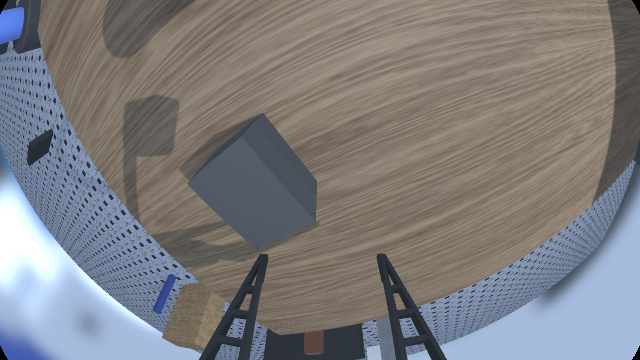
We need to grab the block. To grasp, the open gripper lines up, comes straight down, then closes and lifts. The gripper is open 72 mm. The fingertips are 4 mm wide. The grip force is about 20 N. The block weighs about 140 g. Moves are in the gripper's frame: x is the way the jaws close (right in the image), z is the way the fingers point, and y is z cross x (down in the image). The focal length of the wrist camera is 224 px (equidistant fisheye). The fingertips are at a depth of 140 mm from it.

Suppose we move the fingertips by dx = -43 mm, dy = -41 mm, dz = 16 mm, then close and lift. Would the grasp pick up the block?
Yes

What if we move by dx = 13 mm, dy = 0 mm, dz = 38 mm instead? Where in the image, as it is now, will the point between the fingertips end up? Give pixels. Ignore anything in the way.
(338, 219)

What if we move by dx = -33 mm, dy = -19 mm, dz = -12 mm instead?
(263, 252)
